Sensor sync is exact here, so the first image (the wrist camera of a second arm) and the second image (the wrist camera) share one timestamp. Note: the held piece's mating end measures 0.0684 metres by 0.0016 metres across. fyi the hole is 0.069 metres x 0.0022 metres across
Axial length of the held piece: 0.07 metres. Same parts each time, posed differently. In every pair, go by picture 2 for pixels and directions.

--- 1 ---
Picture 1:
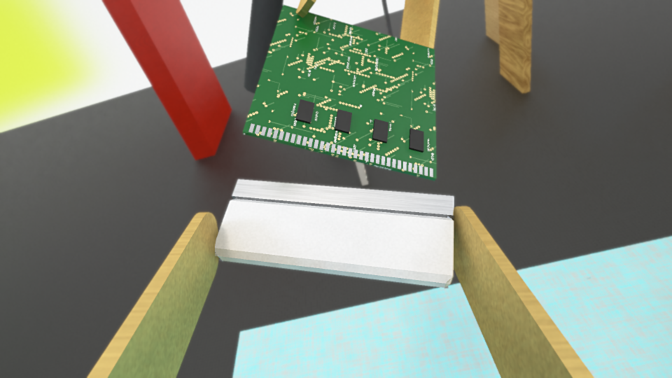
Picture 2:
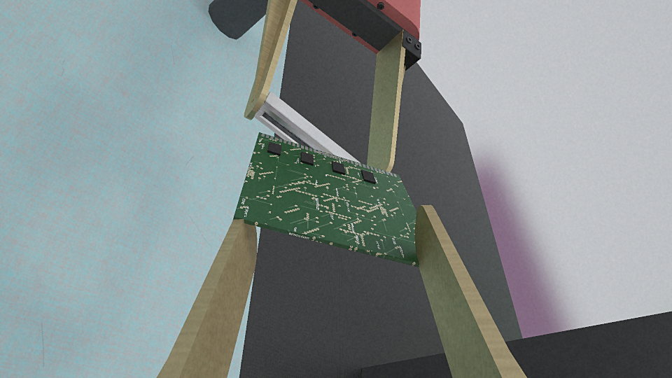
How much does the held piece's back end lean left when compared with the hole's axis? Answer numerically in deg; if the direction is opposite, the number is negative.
-2.5
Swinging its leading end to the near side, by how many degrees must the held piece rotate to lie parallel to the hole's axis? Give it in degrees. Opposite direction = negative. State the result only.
-1.0
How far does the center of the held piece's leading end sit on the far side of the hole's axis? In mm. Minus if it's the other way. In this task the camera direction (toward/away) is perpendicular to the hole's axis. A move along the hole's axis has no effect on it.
-5.5
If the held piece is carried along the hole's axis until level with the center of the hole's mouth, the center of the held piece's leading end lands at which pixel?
(330, 148)

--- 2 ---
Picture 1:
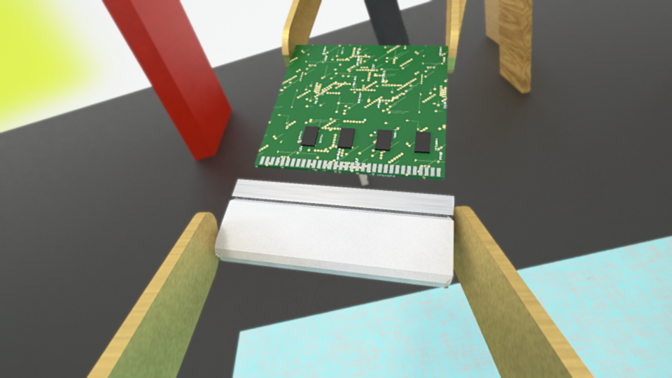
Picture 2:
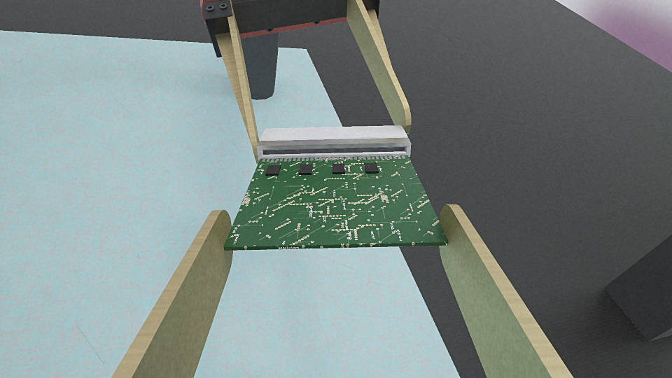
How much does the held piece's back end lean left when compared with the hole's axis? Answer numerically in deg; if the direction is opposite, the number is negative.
0.0
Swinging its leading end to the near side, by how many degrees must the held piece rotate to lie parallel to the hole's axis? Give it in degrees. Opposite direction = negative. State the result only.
0.0
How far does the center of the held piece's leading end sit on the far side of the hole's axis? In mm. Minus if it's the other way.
0.0
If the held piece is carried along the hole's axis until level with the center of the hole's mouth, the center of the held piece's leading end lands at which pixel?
(334, 151)
